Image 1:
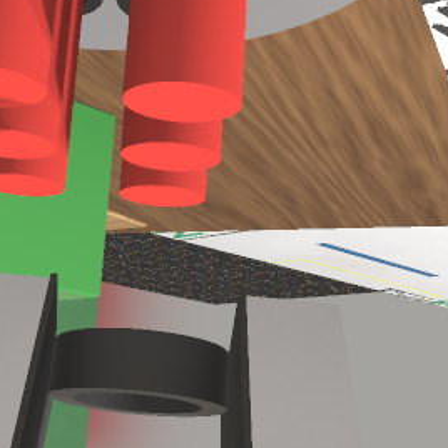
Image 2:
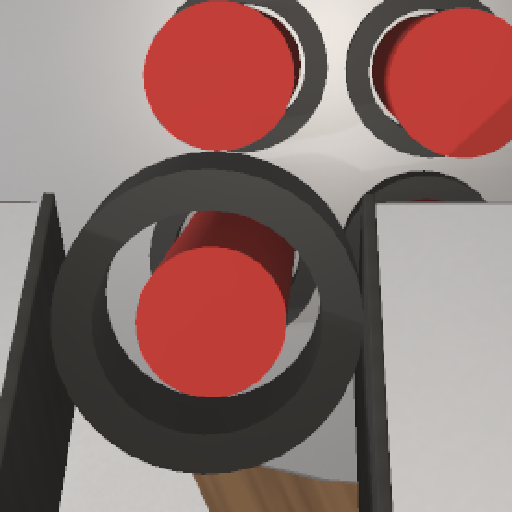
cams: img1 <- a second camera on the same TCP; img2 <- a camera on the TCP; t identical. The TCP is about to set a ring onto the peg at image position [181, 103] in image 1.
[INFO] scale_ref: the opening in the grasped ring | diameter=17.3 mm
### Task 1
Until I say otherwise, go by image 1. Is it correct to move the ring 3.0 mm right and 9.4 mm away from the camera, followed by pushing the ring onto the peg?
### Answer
No. That move goes the wrong way. Tilt the ring's rear end 5 degrees away from the camera, pivoting on its leading end. Shift the ring 3.0 mm right and 9.4 mm towards the camera. Then push it straight on.

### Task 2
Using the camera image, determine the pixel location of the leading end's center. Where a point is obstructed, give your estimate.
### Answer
[142, 346]

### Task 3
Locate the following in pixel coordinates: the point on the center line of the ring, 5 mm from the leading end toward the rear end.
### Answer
[138, 384]

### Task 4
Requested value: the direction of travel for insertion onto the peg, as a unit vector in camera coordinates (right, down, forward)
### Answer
[0.07, -0.96, 0.28]

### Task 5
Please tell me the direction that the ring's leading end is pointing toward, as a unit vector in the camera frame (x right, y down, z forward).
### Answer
[0.08, -0.93, 0.37]

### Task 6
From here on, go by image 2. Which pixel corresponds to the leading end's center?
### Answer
[213, 293]

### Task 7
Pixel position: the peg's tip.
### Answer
[211, 322]

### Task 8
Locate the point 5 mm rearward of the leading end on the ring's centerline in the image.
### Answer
[209, 312]

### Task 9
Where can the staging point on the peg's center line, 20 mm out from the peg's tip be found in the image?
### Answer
[192, 372]

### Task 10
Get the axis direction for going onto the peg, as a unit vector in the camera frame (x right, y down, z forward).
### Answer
[-0.03, 0.02, 1.00]

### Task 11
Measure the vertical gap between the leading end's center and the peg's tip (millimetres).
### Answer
31.6 mm

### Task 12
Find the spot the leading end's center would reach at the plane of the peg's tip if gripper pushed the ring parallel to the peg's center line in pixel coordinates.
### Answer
[238, 232]

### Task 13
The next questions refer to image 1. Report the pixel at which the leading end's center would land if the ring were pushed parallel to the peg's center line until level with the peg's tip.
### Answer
[158, 123]
